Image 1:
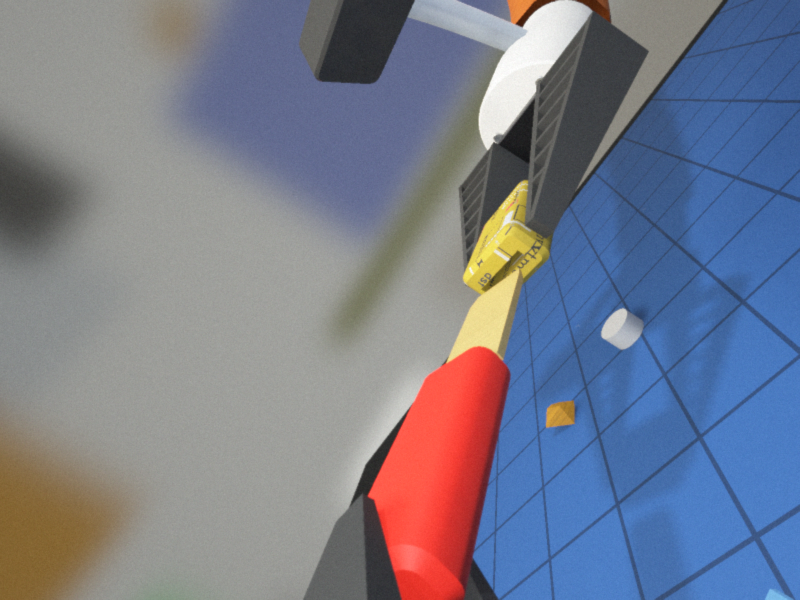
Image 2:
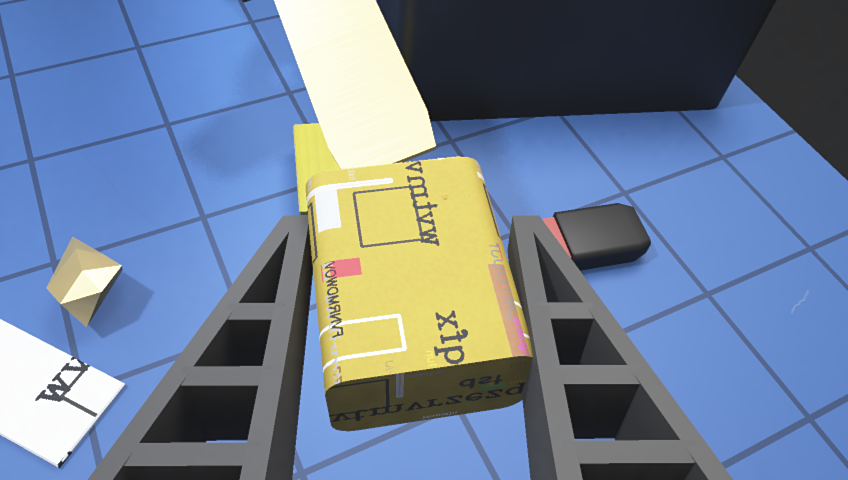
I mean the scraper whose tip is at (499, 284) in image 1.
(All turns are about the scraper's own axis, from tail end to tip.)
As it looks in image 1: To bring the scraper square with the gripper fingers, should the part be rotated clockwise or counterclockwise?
counterclockwise

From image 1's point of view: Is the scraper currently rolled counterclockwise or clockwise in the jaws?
clockwise

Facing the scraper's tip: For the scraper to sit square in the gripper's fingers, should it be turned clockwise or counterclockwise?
clockwise
